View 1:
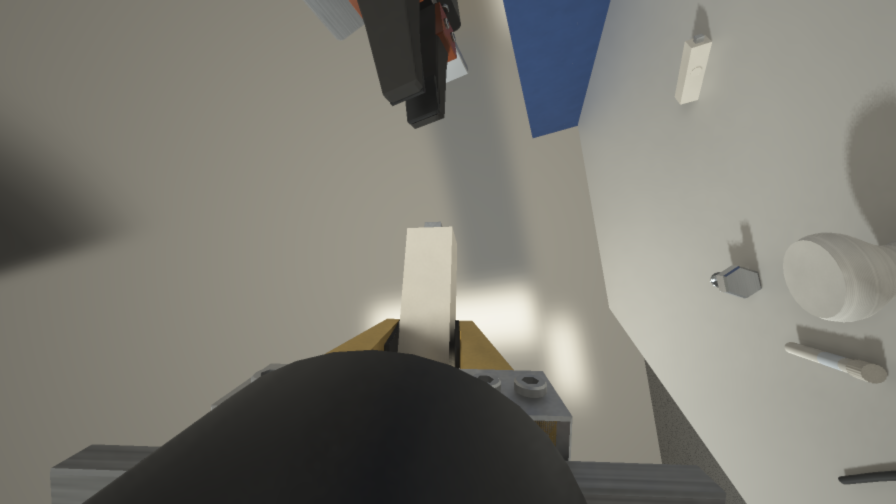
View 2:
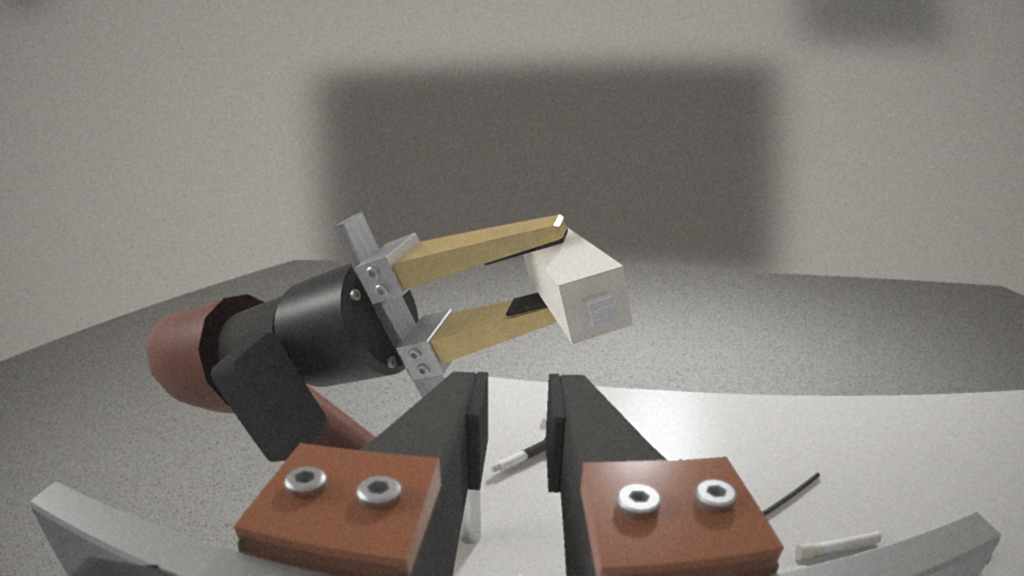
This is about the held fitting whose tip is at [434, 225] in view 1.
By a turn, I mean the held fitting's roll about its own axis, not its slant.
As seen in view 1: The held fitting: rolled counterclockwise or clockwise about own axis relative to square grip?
counterclockwise
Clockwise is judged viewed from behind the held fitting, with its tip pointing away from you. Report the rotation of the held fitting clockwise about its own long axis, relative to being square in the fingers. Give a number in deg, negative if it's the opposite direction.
-7
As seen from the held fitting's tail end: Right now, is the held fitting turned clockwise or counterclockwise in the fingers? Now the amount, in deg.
counterclockwise, 7°
